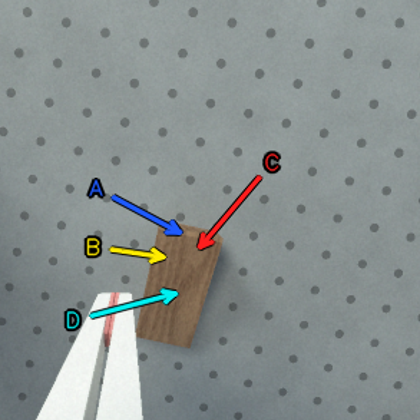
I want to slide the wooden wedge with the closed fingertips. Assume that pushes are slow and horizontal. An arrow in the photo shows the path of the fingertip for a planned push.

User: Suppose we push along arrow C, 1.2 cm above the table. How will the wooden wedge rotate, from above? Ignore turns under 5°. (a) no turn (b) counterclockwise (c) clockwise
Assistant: a
